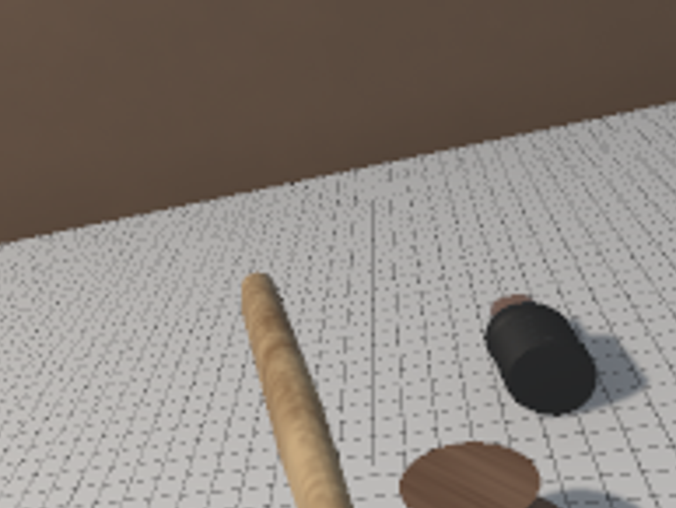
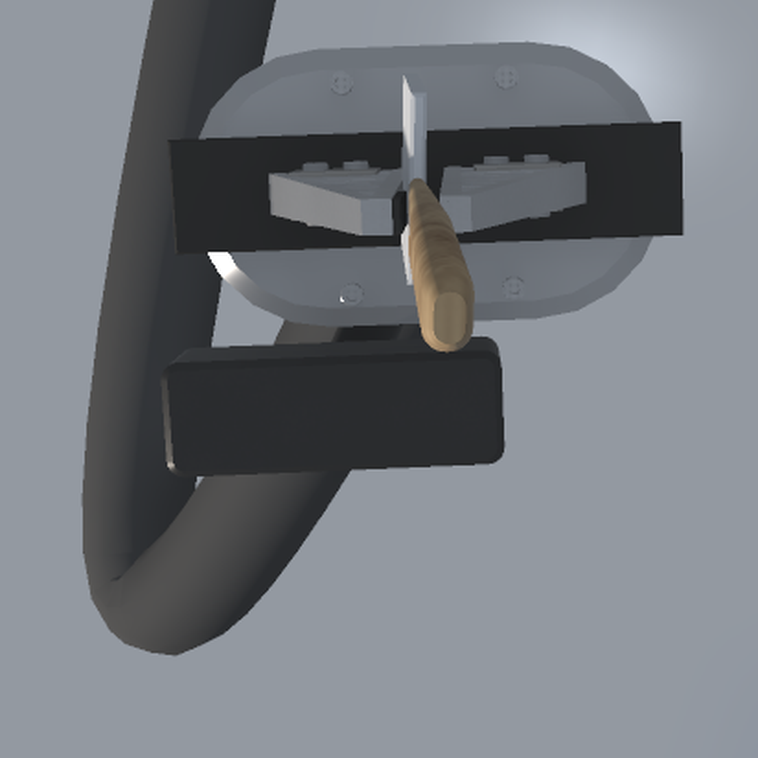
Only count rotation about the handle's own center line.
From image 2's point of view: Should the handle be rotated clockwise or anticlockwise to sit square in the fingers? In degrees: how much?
anticlockwise, 4 degrees

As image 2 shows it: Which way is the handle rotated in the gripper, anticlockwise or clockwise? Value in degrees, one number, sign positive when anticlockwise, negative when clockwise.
-4
